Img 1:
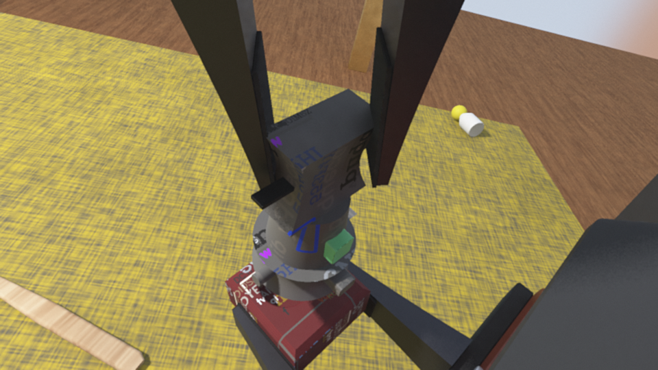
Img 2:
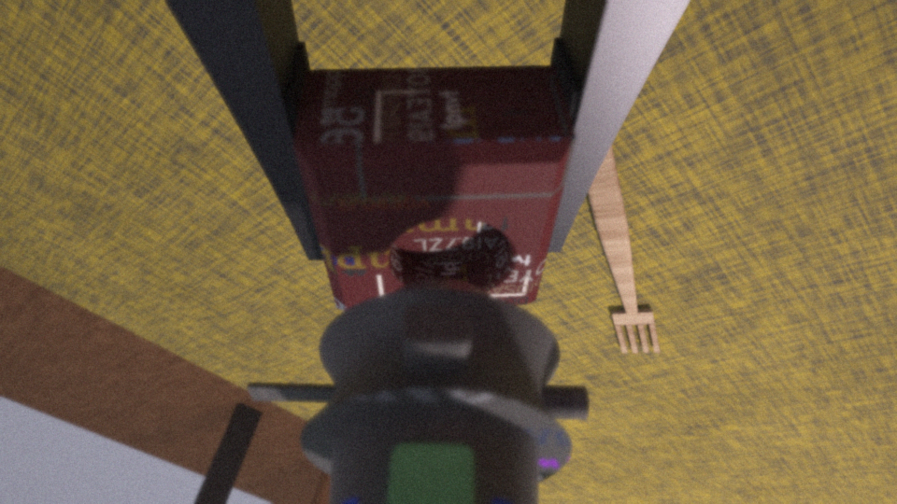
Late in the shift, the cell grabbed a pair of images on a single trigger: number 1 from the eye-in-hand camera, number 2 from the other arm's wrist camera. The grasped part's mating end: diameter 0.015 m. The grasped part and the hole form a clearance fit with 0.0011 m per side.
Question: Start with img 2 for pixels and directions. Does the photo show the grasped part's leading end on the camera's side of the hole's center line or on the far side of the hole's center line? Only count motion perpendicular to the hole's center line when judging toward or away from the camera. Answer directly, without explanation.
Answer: camera's side

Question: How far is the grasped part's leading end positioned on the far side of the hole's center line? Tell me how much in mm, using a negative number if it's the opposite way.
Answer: -3.8

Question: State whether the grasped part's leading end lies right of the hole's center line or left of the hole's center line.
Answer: left

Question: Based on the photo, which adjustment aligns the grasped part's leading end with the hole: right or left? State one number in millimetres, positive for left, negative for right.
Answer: -1.7

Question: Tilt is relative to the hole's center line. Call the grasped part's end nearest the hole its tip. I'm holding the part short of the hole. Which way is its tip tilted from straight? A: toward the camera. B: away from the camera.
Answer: B

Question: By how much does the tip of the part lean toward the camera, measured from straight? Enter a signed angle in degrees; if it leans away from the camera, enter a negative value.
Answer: -4°

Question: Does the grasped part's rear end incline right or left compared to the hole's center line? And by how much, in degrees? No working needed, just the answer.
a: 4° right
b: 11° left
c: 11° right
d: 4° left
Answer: d

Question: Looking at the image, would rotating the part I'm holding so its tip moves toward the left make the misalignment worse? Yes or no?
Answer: No
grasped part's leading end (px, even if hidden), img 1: (298, 266)
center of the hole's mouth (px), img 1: (286, 279)
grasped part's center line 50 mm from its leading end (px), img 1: (324, 138)
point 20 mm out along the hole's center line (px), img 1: (284, 244)
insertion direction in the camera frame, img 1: [-0.06, 0.65, 0.76]
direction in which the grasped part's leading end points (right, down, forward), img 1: [-0.16, 0.65, 0.74]
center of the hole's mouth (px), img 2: (450, 262)
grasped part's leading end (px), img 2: (441, 316)
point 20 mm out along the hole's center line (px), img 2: (460, 402)
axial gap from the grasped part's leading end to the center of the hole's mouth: 10.8 mm
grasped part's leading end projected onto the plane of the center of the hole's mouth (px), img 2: (437, 246)
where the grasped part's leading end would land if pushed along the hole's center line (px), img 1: (298, 284)

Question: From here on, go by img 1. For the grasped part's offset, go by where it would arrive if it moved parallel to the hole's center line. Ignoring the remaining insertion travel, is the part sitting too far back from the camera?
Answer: No.

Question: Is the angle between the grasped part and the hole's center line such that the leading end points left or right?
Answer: left

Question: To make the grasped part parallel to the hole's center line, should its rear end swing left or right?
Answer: left

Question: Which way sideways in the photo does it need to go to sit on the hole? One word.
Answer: left

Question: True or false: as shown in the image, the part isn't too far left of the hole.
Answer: True
